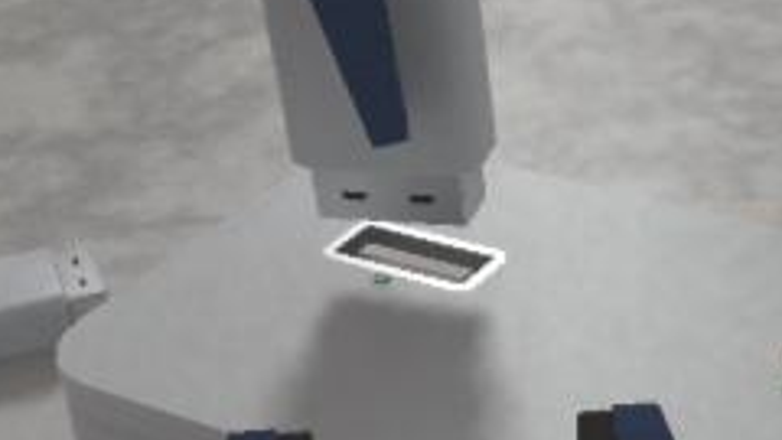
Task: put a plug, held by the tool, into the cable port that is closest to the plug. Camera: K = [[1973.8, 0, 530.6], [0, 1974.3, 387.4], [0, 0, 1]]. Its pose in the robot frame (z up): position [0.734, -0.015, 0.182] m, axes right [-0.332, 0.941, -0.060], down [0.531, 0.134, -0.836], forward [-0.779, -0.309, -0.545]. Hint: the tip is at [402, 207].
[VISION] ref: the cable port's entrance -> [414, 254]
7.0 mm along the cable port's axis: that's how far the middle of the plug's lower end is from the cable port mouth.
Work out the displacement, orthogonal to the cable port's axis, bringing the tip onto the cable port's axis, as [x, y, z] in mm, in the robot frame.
[-1.3, 0.2, 0.0]

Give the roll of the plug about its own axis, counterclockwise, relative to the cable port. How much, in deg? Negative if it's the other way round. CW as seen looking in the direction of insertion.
15

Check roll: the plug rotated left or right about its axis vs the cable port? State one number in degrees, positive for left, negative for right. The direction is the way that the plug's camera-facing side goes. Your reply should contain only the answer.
-15

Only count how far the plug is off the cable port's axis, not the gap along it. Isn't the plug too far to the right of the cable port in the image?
No

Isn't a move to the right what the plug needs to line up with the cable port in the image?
Yes

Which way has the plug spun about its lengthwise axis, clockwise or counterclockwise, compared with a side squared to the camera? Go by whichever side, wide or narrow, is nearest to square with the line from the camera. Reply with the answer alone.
Clockwise

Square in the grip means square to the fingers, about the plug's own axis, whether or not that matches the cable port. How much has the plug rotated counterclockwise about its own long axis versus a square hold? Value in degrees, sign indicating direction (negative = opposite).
-19

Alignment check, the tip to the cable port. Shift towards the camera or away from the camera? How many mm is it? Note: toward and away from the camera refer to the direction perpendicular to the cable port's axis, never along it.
Away, 1.1 mm

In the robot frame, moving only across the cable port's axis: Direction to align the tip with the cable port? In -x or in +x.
-x

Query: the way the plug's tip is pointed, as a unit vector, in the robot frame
[-0.03, 0.03, -1.00]
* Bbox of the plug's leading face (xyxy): [317, 187, 488, 227]
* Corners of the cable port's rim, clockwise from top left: [331, 252], [368, 224], [498, 256], [462, 286]
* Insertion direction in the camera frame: [0.06, 0.84, 0.54]
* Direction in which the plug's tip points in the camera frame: [0.10, 0.82, 0.56]
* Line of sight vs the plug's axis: 62°
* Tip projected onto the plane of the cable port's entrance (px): [408, 259]
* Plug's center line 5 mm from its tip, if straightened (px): [398, 169]
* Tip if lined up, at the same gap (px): [408, 202]
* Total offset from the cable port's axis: 1.3 mm
